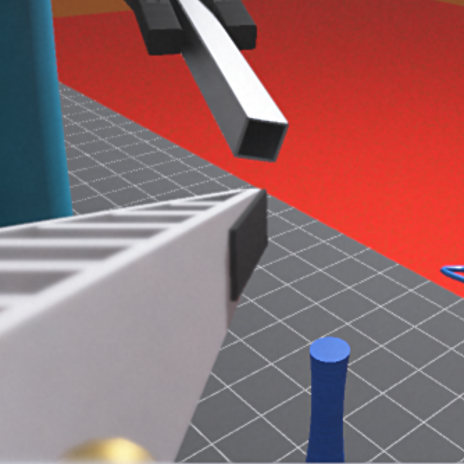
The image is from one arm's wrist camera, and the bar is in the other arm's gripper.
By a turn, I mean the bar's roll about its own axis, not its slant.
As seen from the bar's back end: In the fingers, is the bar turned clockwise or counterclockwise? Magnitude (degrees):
16.5° counterclockwise

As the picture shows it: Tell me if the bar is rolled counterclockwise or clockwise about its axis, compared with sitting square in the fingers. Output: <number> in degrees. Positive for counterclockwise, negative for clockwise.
-16.5

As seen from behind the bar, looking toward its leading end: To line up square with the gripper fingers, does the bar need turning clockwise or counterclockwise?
clockwise
